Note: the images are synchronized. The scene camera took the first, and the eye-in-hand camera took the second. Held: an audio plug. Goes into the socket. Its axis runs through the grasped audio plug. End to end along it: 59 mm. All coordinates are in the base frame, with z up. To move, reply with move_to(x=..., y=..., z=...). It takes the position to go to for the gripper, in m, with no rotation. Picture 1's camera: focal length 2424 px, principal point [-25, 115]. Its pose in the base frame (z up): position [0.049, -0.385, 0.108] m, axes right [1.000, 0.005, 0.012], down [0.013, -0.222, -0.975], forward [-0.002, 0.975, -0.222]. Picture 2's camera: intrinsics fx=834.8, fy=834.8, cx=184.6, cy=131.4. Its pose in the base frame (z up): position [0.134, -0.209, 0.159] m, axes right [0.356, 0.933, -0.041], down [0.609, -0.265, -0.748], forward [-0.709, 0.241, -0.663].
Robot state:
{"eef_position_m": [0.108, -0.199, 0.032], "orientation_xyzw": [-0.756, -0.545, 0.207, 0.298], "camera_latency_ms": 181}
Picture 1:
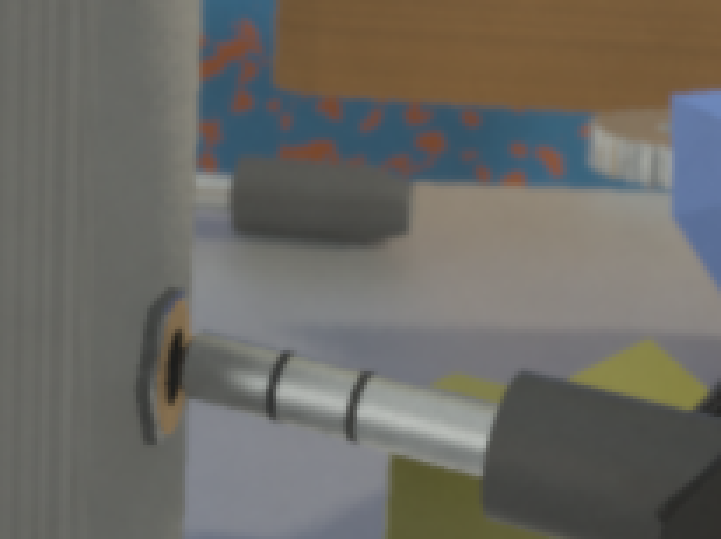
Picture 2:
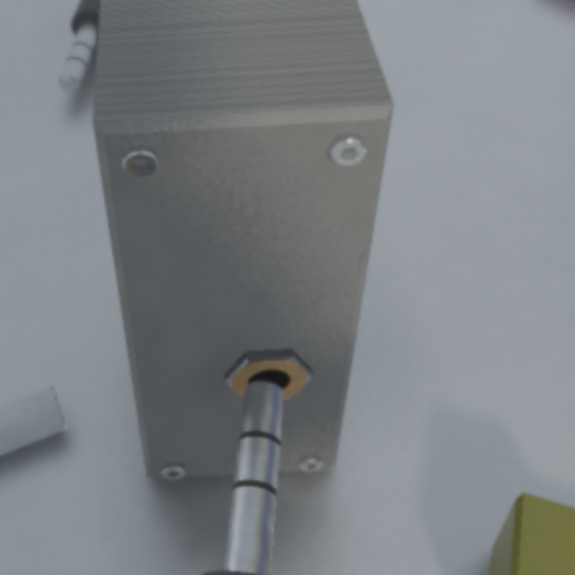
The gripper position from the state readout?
[0.108, -0.199, 0.032]
